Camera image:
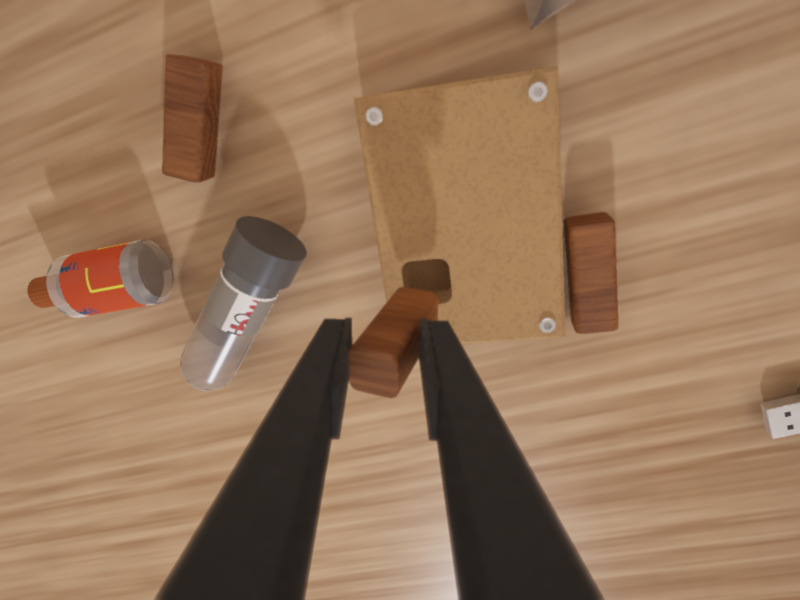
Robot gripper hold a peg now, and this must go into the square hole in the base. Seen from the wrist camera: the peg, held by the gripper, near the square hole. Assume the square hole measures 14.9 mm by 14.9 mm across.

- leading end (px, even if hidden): (417, 308)
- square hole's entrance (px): (426, 282)
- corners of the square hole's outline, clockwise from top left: (400, 262), (448, 257), (453, 302), (406, 306)
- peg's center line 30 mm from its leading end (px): (379, 363)
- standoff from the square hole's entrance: 12 mm
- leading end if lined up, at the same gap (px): (423, 296)
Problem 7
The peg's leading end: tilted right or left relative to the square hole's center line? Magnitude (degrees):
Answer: right, 11 deg
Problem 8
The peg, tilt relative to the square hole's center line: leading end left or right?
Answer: right
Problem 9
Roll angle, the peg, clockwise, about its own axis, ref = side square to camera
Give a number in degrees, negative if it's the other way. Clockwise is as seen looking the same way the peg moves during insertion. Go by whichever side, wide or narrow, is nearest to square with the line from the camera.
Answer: -29
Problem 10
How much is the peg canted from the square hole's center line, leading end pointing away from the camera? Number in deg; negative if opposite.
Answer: -9
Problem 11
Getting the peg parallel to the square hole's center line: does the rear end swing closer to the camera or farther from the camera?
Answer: closer
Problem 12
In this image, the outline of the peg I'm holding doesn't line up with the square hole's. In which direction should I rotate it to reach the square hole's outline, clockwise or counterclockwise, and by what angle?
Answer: Counterclockwise, 9°.
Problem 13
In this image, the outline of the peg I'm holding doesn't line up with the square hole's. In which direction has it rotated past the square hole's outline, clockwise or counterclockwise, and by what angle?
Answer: Clockwise, 9°.
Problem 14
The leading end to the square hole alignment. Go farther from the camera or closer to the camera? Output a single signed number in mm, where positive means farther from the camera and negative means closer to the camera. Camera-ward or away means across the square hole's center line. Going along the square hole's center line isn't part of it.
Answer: -4
